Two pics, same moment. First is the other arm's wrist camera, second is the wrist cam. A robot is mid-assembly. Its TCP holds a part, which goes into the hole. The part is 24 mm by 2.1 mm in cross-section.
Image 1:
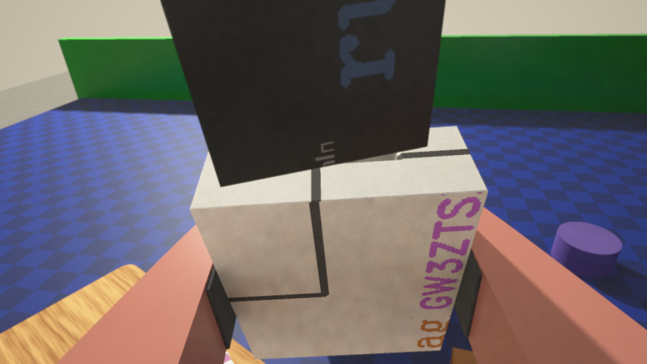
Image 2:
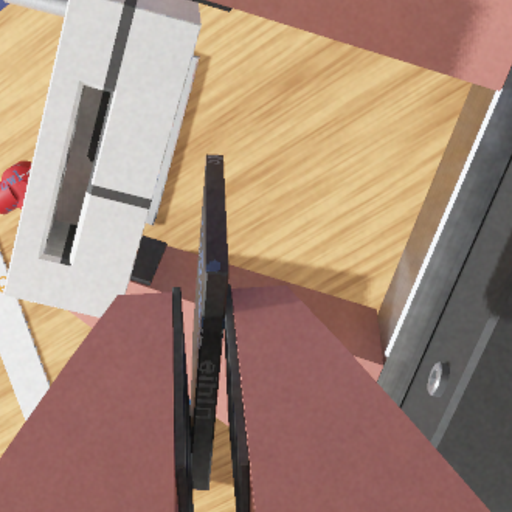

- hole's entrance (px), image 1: (322, 155)
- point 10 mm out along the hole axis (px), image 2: (67, 205)
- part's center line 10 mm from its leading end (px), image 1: (318, 81)
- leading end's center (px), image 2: (207, 244)
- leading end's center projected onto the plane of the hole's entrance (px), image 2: (204, 203)
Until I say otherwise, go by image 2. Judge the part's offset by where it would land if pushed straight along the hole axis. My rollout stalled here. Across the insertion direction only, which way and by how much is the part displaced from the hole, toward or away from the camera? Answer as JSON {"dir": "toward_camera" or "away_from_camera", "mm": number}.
{"dir": "away_from_camera", "mm": 2}
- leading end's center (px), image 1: (325, 162)
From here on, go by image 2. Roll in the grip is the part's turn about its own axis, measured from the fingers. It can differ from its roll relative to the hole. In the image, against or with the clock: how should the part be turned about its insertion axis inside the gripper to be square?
against the clock
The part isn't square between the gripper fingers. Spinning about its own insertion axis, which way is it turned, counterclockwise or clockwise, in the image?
clockwise
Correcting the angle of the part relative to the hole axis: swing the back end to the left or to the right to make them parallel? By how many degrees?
2° right
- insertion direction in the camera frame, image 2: [-0.01, -0.40, 0.92]
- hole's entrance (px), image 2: (75, 177)
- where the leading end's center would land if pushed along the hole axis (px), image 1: (331, 236)
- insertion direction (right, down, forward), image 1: [0.07, 0.74, 0.67]
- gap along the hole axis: 13 mm
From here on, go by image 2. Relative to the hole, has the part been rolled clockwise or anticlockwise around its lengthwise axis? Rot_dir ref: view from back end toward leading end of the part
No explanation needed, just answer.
anticlockwise
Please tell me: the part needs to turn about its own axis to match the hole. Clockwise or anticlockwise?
clockwise
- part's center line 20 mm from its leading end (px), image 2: (207, 323)
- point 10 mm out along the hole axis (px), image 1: (318, 105)
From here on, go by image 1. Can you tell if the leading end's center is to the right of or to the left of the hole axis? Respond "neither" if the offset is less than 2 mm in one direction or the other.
neither
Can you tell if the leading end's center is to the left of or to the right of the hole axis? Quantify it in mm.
0 mm
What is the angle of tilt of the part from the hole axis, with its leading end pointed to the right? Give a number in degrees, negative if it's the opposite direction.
0
